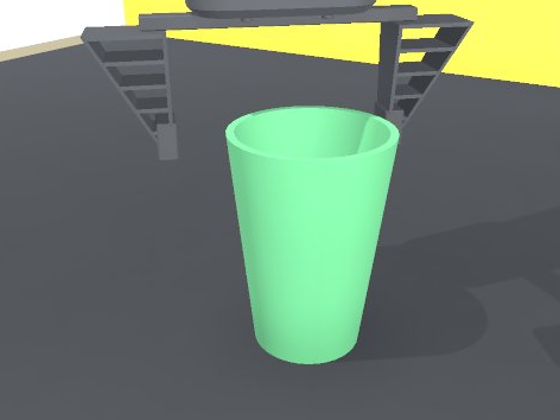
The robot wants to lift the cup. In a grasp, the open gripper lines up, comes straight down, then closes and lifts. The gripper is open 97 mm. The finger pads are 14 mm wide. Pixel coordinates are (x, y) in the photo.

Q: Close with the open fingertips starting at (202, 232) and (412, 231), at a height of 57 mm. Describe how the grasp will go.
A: It's held firmly, and lifts cleanly.
